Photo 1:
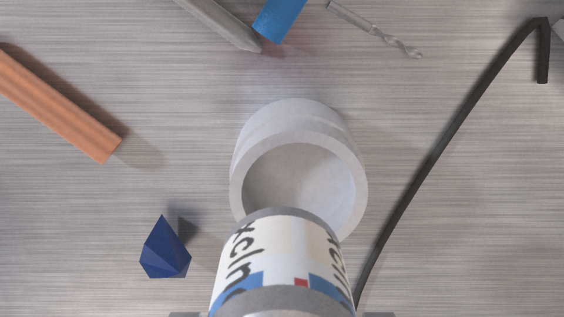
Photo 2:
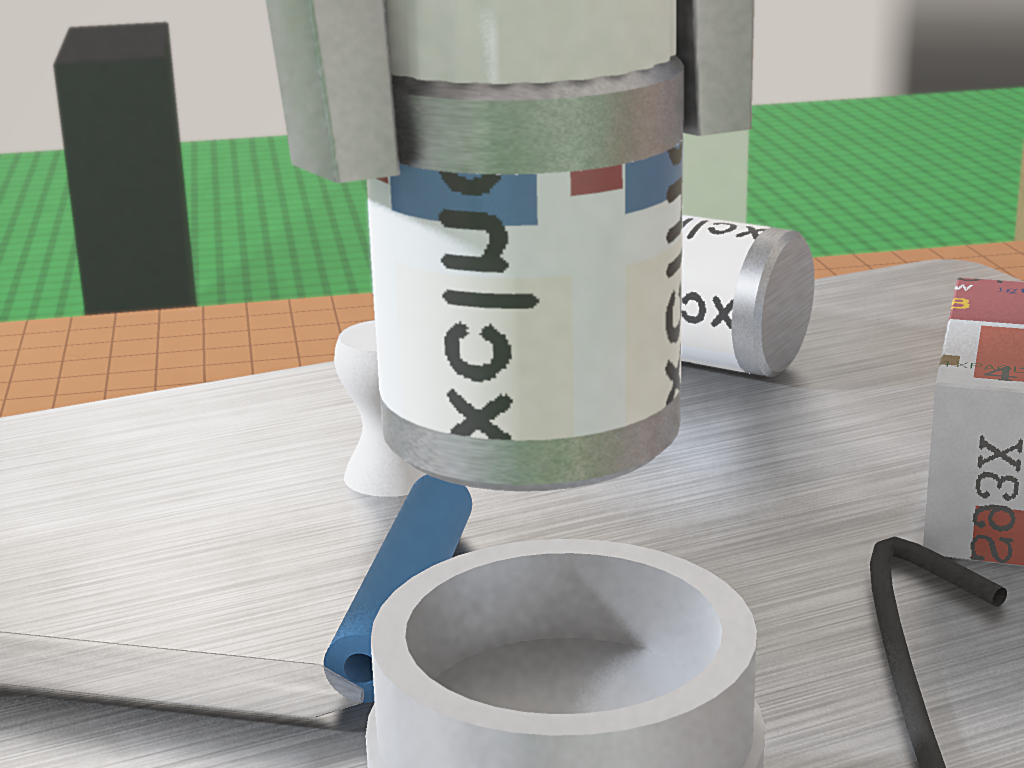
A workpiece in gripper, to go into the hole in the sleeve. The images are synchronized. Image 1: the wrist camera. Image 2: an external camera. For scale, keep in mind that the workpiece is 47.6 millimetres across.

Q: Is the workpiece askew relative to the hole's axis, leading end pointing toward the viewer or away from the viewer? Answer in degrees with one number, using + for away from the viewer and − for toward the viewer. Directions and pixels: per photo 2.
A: -1
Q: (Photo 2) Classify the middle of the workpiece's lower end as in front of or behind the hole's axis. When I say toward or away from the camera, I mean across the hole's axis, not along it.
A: In front
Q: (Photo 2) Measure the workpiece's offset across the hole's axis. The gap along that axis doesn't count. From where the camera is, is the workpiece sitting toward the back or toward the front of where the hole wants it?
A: front
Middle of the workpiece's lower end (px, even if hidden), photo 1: (281, 256)
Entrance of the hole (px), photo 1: (298, 196)
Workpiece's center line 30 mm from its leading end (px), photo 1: (281, 307)
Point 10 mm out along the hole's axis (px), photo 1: (299, 206)
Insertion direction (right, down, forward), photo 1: [0.00, -0.37, 0.93]
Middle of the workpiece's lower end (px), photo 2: (531, 434)
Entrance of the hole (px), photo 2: (563, 626)
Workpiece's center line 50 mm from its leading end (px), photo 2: (523, 126)
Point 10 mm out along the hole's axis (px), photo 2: (562, 575)
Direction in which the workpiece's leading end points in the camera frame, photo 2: [0.03, 0.93, 0.36]
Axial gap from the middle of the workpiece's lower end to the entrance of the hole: 40.7 mm
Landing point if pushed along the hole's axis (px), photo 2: (536, 654)
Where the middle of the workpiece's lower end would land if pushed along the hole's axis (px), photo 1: (281, 208)
